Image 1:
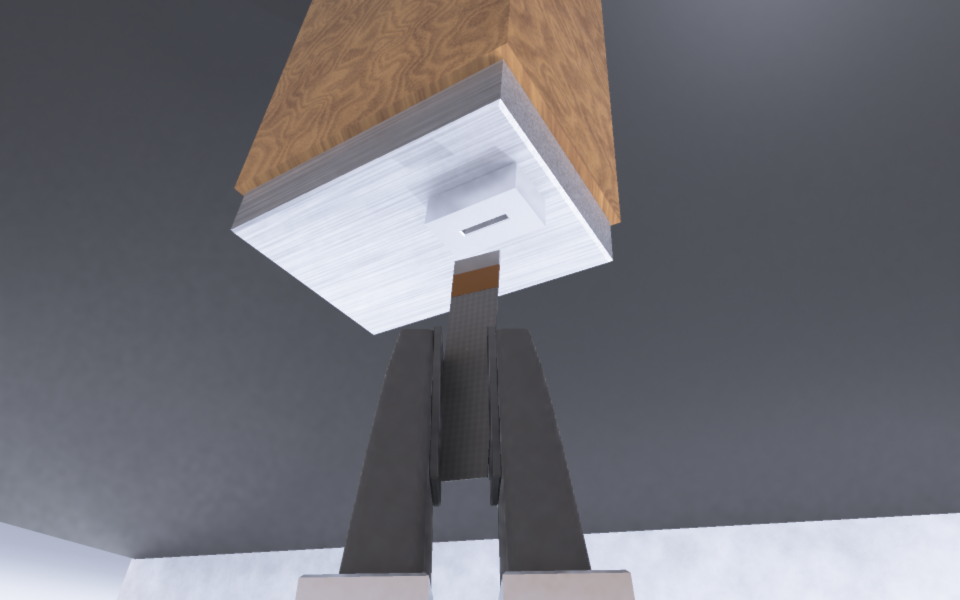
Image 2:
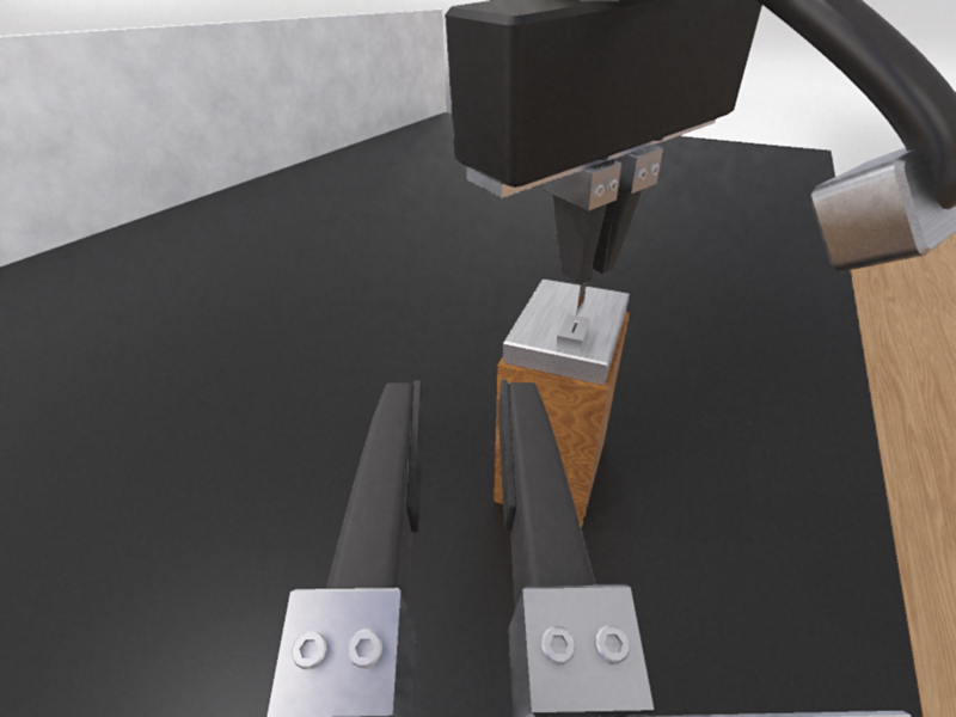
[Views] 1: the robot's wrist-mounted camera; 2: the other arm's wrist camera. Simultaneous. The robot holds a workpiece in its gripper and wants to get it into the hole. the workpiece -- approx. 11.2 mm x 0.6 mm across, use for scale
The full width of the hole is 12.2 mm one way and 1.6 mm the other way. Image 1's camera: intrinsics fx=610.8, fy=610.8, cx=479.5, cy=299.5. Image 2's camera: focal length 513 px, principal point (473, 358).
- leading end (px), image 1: (477, 256)
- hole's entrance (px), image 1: (484, 225)
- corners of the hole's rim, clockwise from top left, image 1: (461, 231), (505, 214), (508, 219), (464, 235)
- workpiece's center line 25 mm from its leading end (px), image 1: (469, 353)
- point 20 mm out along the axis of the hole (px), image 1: (478, 294)
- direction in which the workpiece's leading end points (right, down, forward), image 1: [0.06, -0.82, 0.57]
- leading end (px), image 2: (580, 311)
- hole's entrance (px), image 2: (574, 326)
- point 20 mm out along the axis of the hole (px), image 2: (578, 295)
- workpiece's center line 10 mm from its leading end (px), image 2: (582, 295)
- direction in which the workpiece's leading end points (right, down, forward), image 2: [0.01, 0.81, 0.58]
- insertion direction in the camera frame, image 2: [0.01, 0.81, 0.58]
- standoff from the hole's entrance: 11 mm
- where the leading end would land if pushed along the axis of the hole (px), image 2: (577, 327)
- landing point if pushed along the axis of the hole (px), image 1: (480, 220)
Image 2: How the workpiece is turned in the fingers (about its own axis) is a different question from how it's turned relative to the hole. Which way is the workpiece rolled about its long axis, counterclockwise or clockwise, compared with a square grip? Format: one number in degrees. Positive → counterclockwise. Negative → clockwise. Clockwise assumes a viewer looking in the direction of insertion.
27
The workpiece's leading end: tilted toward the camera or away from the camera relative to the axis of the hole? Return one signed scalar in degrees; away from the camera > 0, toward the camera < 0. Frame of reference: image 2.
0
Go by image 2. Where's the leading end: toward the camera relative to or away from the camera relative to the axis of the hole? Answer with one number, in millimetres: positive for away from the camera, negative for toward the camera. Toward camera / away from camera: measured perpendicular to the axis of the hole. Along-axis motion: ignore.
0
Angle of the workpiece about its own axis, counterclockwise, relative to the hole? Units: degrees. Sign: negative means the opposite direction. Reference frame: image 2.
-7
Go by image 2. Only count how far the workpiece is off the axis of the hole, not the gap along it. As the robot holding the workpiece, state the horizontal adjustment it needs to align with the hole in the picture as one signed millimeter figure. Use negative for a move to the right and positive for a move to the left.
+2 mm
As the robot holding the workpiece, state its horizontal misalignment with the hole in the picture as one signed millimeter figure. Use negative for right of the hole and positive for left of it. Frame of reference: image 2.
-2 mm
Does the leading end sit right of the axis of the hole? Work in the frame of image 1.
no
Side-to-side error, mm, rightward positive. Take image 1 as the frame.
-1 mm
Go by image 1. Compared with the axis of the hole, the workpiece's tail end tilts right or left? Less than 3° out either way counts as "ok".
ok
